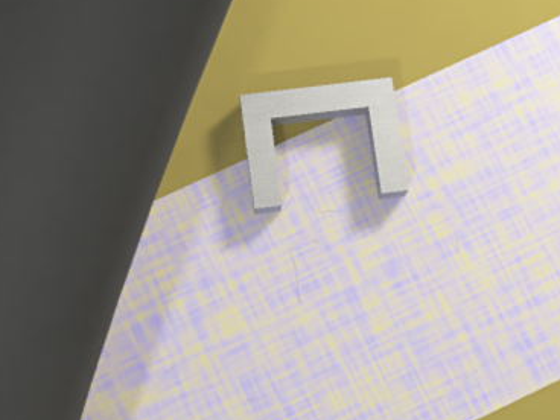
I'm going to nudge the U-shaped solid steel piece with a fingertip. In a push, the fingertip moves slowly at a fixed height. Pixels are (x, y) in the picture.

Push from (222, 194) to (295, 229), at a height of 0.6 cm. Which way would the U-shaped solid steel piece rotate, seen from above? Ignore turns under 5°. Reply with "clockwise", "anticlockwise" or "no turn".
anticlockwise
